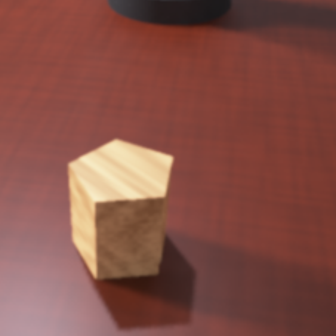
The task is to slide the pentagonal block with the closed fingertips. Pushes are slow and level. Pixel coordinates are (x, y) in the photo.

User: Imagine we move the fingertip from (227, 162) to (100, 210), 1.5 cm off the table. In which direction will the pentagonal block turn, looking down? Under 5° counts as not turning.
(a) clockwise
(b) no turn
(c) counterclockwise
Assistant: c
